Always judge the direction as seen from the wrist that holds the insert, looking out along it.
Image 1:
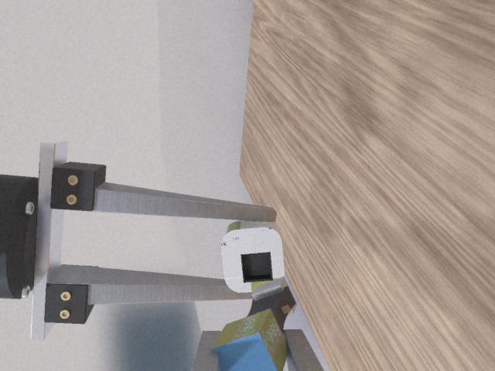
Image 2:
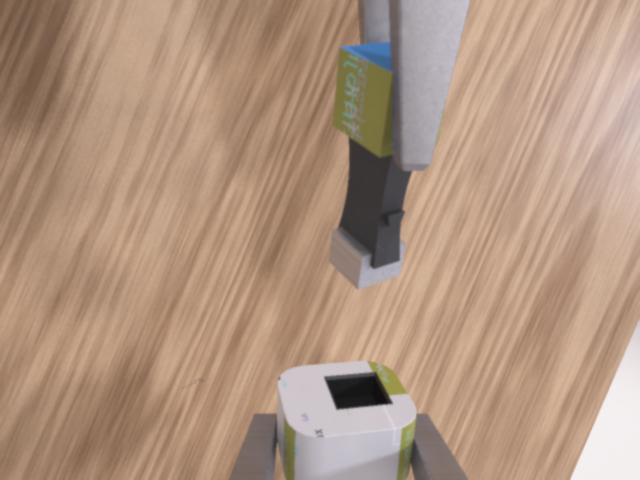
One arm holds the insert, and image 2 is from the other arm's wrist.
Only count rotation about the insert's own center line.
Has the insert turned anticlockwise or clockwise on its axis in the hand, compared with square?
Anticlockwise
